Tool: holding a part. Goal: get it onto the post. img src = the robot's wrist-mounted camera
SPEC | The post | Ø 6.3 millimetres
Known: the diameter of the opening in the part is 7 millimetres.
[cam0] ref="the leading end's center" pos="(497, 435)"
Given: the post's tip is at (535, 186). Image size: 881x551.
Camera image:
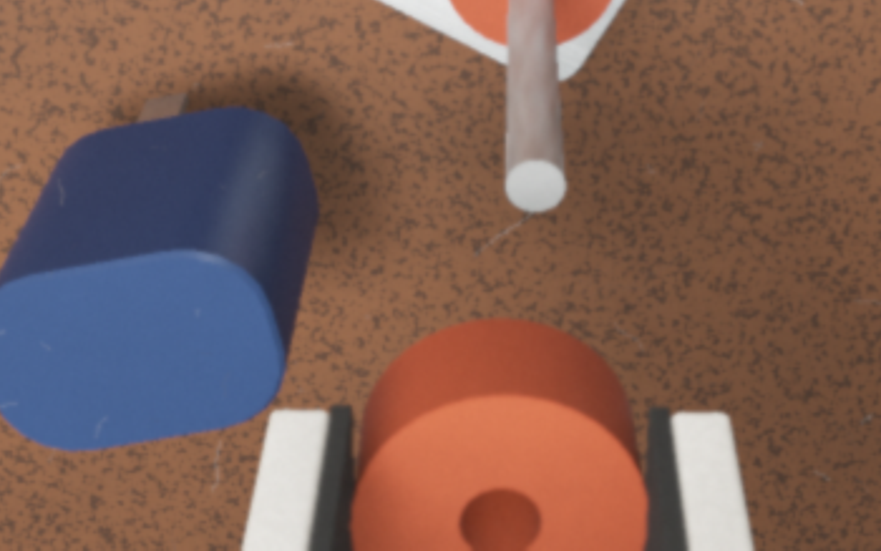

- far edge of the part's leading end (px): (498, 548)
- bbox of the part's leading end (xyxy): [361, 317, 632, 548]
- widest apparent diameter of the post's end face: 59 px
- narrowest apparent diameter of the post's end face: 51 px
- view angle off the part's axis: 38 deg
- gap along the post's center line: 27.0 mm
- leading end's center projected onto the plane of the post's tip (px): (500, 255)
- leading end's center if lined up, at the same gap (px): (539, 357)
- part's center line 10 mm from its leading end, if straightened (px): (496, 520)
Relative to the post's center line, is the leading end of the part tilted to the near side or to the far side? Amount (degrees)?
far side, 3 deg
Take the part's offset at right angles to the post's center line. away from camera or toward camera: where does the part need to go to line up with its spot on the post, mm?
toward camera, 8.6 mm
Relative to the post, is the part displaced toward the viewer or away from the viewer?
Away from the viewer
